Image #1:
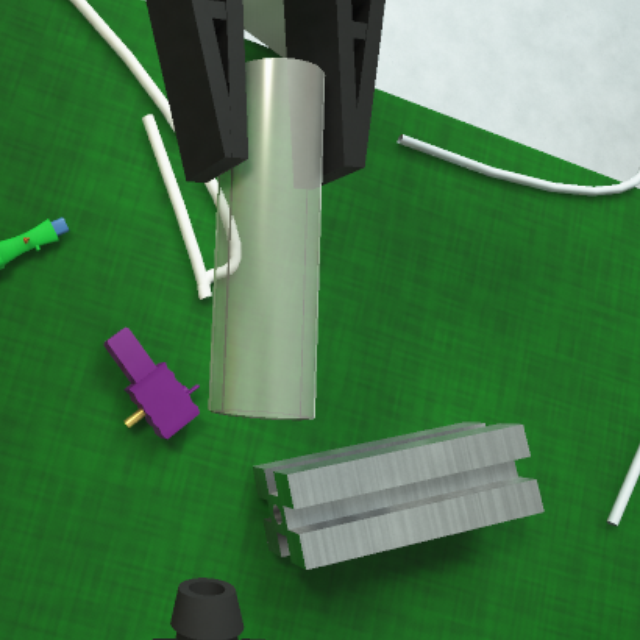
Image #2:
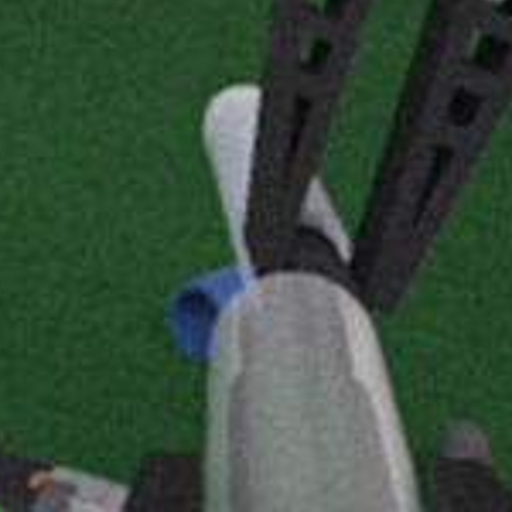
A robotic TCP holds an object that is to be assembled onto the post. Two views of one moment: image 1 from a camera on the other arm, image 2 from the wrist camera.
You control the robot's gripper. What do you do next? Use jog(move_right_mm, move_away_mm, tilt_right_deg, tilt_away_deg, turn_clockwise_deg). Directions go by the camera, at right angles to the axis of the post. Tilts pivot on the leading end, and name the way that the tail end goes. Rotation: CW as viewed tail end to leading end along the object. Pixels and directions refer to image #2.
jog(3.8, 8.2, 4, 0, 0)
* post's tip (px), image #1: (206, 588)
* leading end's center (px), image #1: (260, 414)
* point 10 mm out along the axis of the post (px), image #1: (206, 525)
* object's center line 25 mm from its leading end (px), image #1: (266, 256)
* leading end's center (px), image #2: (294, 357)
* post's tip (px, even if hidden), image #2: (322, 329)
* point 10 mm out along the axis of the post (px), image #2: (334, 360)
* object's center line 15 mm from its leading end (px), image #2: (302, 422)
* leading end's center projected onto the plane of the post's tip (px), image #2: (267, 271)
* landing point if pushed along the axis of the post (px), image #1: (262, 598)
